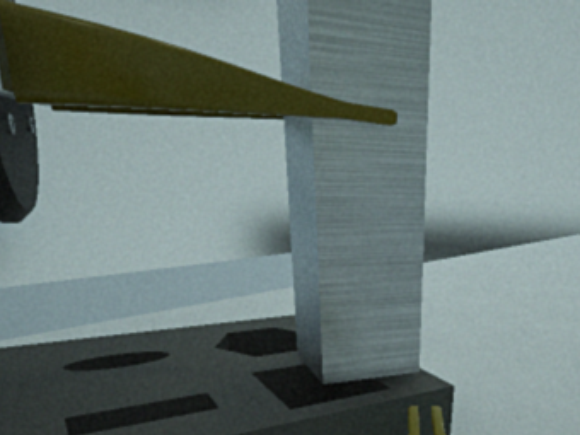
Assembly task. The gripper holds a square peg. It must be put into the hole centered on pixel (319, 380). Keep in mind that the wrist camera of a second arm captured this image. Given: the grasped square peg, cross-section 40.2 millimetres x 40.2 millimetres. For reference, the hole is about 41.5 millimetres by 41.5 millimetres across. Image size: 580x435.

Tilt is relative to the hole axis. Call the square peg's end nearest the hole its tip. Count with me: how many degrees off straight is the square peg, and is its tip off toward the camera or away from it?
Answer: 2 degrees, toward the camera.

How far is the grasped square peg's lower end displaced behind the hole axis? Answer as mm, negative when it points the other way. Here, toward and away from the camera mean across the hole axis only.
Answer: 15

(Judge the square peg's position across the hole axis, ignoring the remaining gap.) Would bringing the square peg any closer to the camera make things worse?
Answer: No

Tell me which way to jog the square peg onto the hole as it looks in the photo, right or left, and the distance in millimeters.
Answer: Left, 15 millimeters

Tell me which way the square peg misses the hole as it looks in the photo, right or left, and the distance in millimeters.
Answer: Right, 15 millimeters

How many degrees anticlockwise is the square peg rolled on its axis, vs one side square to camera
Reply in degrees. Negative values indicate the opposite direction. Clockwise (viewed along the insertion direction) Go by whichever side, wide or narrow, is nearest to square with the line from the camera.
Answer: 19

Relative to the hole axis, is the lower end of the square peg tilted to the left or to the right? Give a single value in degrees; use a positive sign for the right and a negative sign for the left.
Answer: 1

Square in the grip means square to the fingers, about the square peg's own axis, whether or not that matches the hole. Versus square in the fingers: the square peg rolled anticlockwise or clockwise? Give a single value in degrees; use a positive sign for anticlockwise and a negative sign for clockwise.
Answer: 0

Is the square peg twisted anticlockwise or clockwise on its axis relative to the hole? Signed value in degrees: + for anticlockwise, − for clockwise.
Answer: -9

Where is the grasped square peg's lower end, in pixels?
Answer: (356, 362)

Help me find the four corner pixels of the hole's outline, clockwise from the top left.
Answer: (250, 372), (341, 357), (391, 388), (290, 409)

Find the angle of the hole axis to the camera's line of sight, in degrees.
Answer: 69

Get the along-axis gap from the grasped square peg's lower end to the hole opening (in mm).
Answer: 2

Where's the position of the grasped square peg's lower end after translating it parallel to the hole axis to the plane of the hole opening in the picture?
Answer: (356, 367)
